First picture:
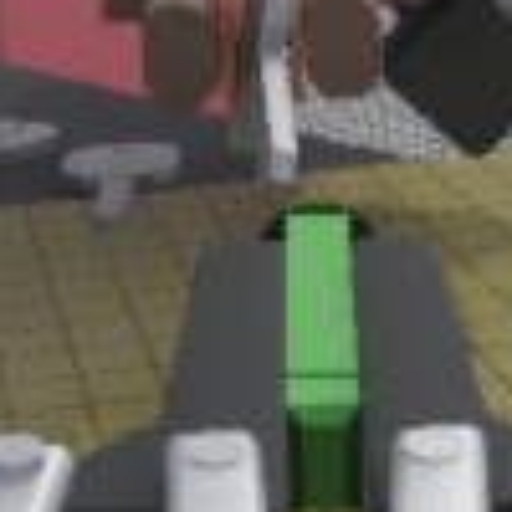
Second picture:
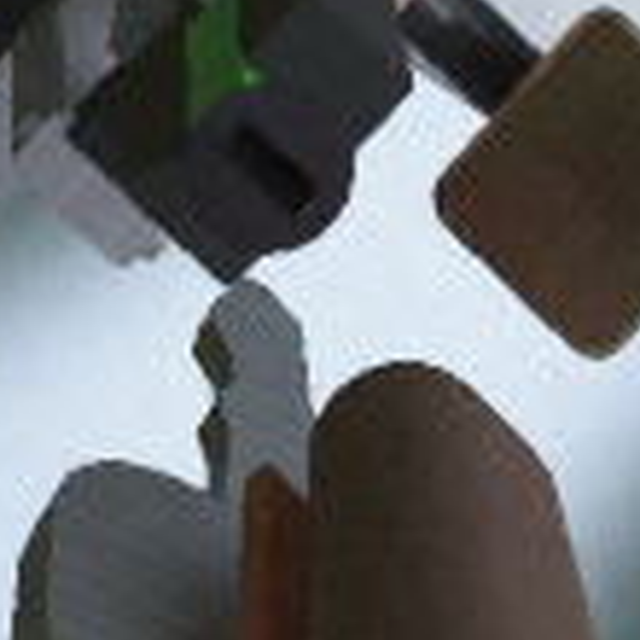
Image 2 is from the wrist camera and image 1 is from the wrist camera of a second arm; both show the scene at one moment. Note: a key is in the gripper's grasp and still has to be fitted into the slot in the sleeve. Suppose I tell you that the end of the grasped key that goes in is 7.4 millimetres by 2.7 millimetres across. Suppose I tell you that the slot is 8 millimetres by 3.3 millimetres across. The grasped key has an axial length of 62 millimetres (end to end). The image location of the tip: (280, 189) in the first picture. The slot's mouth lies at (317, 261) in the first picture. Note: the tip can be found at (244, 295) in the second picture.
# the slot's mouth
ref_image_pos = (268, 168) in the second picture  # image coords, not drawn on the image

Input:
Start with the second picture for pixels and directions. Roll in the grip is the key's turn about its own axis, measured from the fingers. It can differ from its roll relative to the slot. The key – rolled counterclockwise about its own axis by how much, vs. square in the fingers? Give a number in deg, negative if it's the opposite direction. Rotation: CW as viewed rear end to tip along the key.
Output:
14
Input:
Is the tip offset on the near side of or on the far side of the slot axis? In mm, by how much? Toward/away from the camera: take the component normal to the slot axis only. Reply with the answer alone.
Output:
3 mm to the far side
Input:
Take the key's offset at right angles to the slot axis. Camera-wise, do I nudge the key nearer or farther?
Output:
nearer
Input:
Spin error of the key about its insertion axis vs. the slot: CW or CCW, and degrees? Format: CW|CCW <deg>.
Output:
CCW 12
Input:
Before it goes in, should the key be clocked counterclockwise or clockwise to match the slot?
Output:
clockwise
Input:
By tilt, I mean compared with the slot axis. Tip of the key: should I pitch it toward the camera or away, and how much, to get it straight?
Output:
Away, 5°
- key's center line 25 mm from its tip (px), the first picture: (268, 104)
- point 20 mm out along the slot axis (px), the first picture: (315, 189)
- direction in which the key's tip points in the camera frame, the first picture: [0.10, 0.33, -0.94]
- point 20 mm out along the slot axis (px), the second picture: (280, 253)
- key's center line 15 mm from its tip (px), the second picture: (251, 398)
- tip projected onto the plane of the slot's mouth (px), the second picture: (236, 209)
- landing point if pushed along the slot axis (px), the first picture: (279, 259)
